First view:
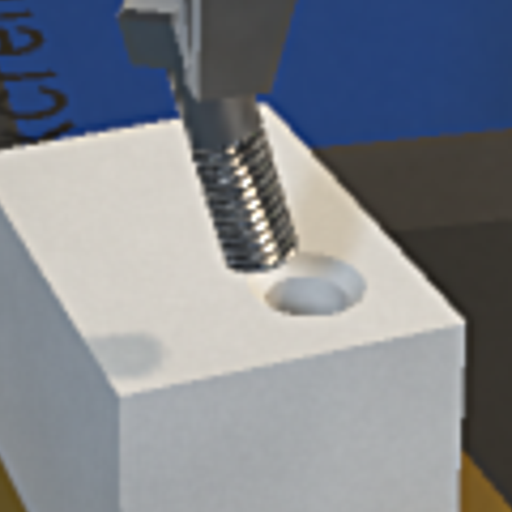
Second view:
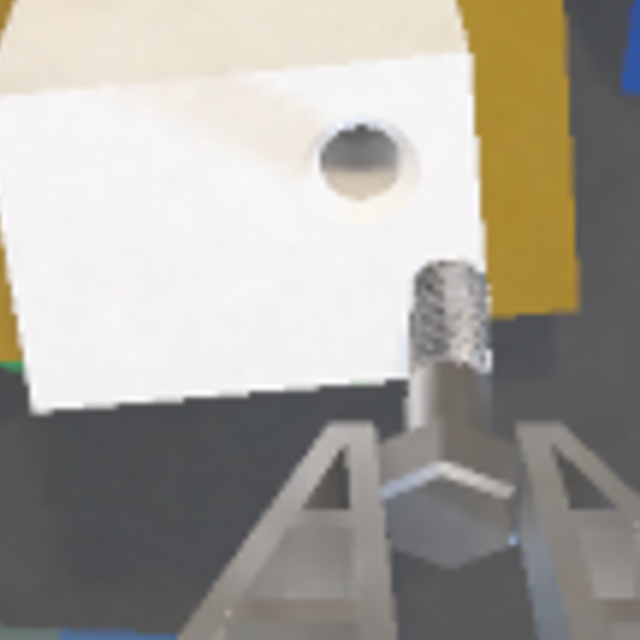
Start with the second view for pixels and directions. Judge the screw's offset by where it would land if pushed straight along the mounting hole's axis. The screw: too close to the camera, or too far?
Too far
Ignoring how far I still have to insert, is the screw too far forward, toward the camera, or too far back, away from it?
It's too far back.
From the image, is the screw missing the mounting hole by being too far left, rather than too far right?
No
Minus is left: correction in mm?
-7 mm
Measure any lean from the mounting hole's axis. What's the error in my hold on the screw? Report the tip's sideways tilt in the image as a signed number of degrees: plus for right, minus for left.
7°
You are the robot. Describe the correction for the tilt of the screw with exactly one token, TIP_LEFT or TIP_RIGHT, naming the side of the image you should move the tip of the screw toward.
TIP_LEFT
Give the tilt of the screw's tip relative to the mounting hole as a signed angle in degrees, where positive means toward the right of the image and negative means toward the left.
+7°
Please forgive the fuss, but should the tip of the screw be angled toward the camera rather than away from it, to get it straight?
No
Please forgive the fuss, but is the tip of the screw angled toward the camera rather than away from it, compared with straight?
Yes
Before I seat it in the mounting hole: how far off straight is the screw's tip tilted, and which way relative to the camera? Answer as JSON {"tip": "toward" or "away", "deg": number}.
{"tip": "toward", "deg": 14}
